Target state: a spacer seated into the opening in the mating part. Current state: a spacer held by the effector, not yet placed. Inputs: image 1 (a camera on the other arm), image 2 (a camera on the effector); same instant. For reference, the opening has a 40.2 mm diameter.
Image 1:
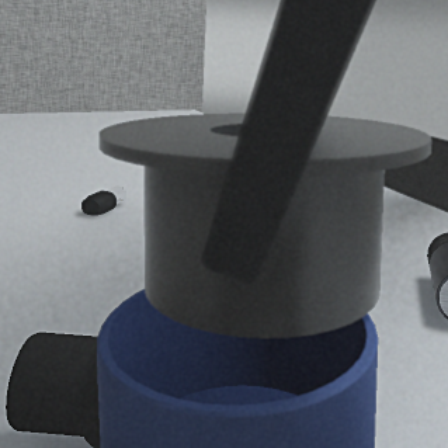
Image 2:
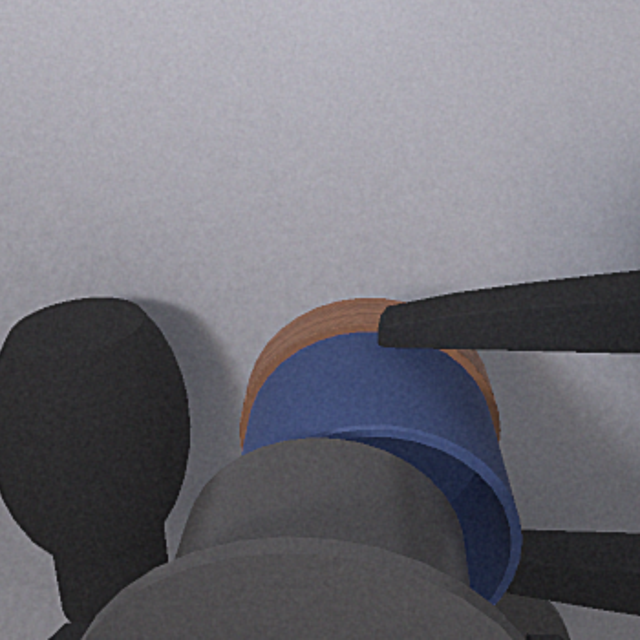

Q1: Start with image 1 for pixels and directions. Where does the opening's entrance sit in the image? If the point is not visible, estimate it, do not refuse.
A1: (238, 323)

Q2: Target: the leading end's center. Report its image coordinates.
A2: (262, 280)

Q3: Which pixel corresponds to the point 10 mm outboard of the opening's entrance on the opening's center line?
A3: (238, 262)

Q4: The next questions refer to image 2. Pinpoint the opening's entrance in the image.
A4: (373, 549)

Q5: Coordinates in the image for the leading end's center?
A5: (323, 554)

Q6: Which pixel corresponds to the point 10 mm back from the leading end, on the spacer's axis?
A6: (318, 616)

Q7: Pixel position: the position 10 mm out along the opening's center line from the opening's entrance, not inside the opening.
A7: (374, 609)

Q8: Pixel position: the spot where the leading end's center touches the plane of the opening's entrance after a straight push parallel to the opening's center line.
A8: (325, 531)

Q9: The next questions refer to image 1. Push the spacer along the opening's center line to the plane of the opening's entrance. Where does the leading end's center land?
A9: (262, 303)

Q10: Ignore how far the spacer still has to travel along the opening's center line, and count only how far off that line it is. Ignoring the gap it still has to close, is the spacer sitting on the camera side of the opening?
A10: No

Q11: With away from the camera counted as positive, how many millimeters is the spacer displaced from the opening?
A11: 6.7 mm

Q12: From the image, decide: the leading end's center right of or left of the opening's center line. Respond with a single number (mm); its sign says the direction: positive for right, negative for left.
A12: 3.9

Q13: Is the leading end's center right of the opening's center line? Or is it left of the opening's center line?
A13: right

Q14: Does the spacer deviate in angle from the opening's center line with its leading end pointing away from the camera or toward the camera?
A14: toward

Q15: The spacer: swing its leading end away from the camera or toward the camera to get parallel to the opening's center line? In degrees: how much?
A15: away, 2°

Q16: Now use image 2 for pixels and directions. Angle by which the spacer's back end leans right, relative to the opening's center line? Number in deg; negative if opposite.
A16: -2

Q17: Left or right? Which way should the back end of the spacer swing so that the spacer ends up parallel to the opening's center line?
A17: right
